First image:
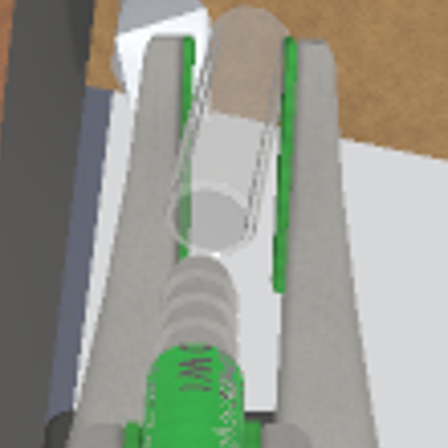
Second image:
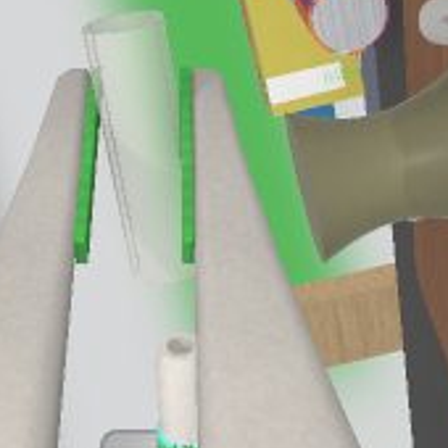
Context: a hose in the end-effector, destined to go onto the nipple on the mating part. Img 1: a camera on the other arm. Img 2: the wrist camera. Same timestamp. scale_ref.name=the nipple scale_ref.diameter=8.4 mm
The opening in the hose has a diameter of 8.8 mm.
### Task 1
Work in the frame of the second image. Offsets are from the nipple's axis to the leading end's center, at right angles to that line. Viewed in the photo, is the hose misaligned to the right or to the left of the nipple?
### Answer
Left
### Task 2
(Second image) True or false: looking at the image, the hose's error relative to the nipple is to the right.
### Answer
False
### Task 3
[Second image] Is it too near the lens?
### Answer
Yes
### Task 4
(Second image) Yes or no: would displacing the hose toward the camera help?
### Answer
No
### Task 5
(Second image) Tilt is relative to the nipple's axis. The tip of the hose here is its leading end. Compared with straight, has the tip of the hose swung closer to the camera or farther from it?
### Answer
closer
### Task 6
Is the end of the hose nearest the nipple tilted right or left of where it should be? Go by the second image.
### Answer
right
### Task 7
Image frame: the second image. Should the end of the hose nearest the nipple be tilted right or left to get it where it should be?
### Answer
left
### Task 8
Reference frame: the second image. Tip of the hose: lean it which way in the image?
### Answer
Left
